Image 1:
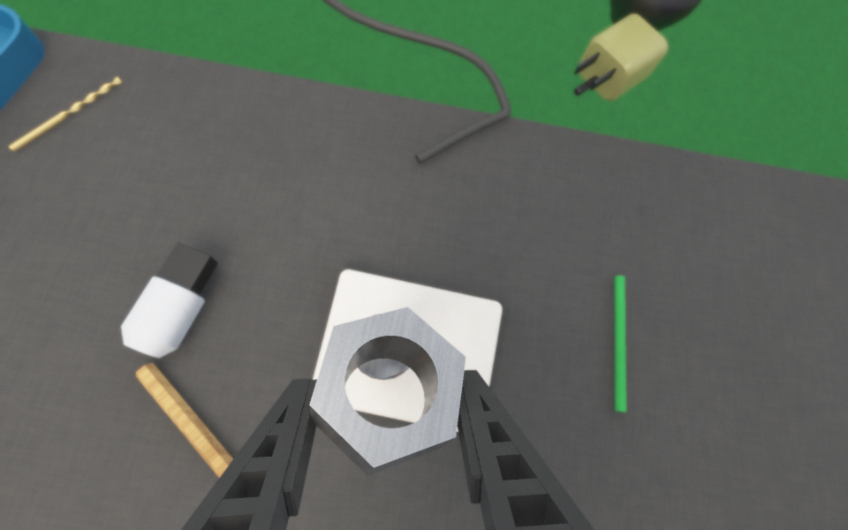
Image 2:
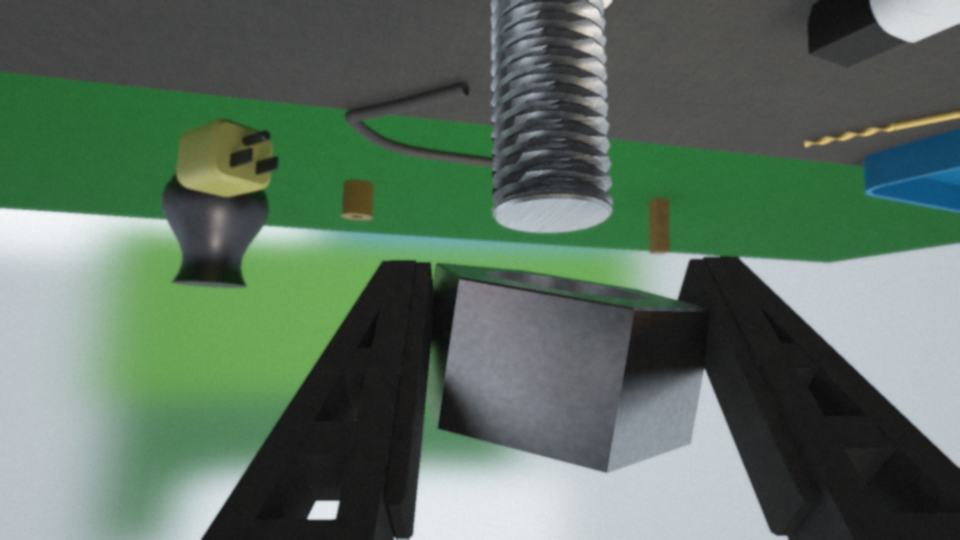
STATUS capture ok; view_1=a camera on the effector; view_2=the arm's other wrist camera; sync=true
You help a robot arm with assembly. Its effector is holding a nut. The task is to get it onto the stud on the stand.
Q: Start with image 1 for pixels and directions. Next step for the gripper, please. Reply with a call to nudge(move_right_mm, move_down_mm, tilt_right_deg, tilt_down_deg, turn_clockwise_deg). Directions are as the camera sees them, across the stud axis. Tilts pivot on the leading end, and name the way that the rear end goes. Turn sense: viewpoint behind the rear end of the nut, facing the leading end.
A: nudge(-0.9, -14.2, -7, 16, 0)
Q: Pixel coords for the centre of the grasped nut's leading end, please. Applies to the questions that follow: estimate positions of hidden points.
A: (384, 398)
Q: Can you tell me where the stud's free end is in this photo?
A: (383, 345)
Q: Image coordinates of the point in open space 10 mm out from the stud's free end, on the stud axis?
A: (382, 343)
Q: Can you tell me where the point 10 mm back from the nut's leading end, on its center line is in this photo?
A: (388, 387)
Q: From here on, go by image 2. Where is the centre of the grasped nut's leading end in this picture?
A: (565, 284)
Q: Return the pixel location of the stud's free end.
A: (551, 217)
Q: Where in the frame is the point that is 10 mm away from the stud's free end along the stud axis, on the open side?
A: (552, 277)
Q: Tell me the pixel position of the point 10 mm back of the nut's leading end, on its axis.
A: (553, 358)
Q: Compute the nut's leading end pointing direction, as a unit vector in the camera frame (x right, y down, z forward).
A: [0.15, -0.99, -0.06]
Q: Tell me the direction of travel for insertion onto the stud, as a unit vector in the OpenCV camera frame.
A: [0.01, -0.98, 0.21]
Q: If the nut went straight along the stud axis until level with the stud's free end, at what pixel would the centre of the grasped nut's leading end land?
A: (562, 186)
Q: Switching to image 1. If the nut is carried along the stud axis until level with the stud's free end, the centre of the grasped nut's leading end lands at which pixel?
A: (385, 395)
